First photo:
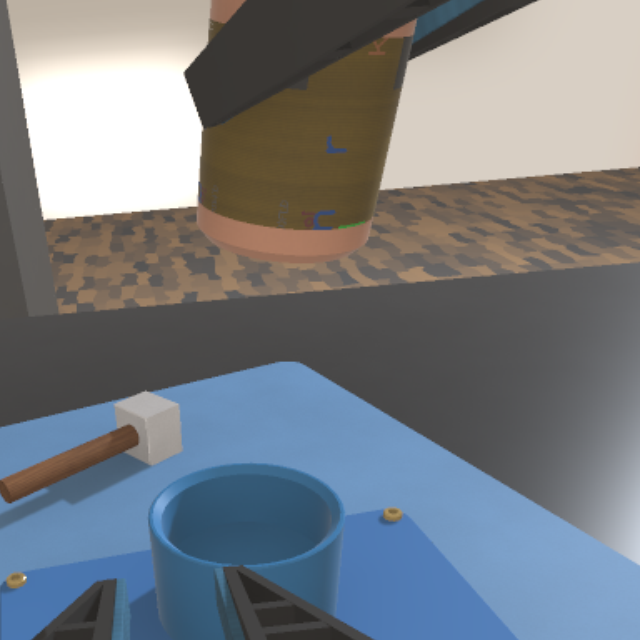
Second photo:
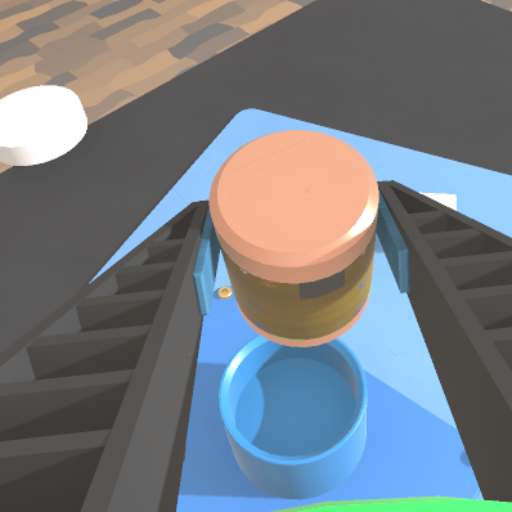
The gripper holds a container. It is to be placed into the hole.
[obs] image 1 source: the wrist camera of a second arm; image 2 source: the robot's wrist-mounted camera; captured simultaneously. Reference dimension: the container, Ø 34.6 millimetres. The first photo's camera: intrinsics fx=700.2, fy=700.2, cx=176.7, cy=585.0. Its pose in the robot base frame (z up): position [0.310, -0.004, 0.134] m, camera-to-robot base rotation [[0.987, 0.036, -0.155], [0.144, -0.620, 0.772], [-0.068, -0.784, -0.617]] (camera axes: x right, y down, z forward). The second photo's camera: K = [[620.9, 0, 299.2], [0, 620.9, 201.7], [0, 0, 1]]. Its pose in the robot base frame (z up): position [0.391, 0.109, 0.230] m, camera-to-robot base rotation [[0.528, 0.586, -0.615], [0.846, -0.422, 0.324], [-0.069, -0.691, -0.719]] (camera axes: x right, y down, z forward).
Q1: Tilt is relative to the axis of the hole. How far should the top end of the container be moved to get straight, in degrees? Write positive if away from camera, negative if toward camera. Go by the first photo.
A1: +4°

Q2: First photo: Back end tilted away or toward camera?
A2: toward

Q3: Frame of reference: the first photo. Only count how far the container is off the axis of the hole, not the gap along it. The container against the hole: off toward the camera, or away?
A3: away

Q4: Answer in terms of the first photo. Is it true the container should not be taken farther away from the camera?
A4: Yes

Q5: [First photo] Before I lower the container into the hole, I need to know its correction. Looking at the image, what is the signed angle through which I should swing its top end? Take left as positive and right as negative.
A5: 7°

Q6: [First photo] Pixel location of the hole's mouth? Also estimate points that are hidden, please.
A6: (245, 509)

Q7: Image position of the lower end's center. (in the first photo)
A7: (280, 237)

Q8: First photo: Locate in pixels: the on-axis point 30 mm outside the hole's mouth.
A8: (244, 397)

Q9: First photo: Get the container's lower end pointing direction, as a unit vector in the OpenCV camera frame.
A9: [-0.05, 0.73, 0.68]

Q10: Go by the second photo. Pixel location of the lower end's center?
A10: (302, 286)

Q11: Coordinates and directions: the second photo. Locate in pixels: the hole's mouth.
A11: (292, 388)

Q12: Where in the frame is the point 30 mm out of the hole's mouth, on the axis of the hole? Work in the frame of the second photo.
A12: (284, 341)

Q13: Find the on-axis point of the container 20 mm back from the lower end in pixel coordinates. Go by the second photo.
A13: (298, 245)

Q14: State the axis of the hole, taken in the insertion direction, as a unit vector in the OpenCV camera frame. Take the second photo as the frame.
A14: [0.07, 0.69, 0.72]

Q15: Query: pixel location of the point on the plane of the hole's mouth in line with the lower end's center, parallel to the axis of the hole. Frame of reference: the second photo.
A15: (315, 399)

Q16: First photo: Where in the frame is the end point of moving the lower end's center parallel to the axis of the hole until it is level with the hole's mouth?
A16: (275, 500)
